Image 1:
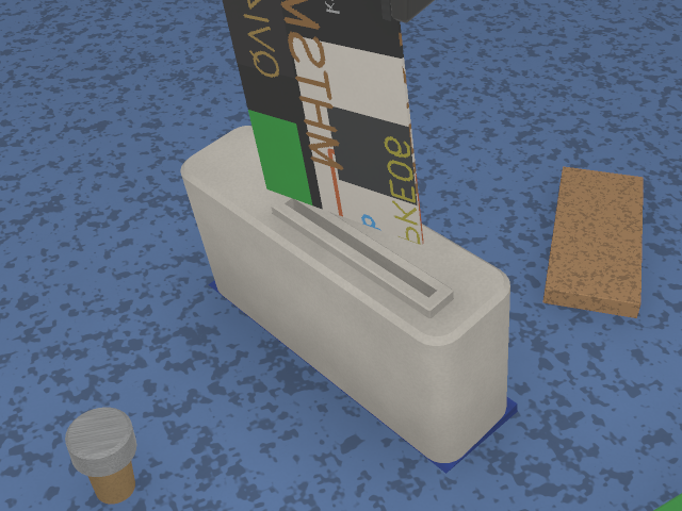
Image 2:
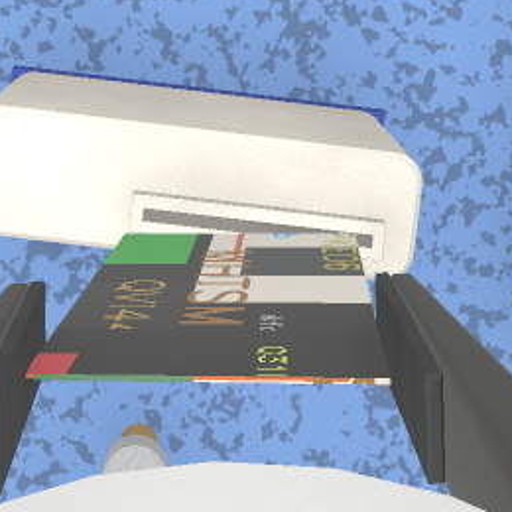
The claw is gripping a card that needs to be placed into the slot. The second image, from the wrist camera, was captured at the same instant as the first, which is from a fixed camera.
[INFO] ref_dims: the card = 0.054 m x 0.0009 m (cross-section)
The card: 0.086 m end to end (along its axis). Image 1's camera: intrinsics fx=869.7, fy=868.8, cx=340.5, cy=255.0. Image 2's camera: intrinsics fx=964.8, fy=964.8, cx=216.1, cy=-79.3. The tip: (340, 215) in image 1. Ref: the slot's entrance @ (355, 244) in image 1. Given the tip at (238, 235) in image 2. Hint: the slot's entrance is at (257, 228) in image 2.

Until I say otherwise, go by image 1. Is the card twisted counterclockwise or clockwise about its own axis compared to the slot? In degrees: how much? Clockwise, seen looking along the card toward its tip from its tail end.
Counterclockwise, 8°
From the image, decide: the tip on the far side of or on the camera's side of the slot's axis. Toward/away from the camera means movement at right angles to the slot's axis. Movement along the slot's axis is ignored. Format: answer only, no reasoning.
Far side
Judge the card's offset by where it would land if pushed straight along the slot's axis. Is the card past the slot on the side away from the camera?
Yes
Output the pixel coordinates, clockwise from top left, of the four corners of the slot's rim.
(284, 203), (292, 197), (437, 290), (428, 297)
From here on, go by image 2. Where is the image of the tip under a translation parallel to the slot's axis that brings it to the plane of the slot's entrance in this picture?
(237, 225)
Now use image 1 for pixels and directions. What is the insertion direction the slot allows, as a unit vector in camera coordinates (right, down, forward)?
[0.11, 0.70, 0.70]
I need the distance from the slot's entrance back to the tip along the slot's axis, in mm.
7.7 mm
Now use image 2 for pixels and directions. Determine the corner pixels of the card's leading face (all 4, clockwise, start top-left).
(130, 233), (348, 233), (348, 237), (130, 237)
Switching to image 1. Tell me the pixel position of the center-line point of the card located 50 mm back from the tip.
(309, 43)
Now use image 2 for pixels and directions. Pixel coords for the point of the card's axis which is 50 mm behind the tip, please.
(222, 302)
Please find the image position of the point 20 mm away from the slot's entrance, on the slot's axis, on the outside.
(263, 256)
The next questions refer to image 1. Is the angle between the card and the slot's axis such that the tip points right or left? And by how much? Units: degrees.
Right, 1°
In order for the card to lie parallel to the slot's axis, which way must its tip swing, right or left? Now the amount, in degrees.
Left, 1°
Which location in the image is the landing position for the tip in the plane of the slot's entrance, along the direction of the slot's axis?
(343, 235)
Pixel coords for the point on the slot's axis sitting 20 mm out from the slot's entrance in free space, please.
(347, 188)
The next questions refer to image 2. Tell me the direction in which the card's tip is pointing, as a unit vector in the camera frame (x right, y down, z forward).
[0.08, 0.08, 0.99]
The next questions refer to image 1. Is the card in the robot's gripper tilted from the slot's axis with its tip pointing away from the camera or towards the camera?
Towards
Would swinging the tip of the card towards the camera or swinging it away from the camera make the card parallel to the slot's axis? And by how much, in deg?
Away, 7°
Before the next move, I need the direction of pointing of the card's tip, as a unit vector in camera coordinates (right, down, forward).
[0.14, 0.78, 0.61]
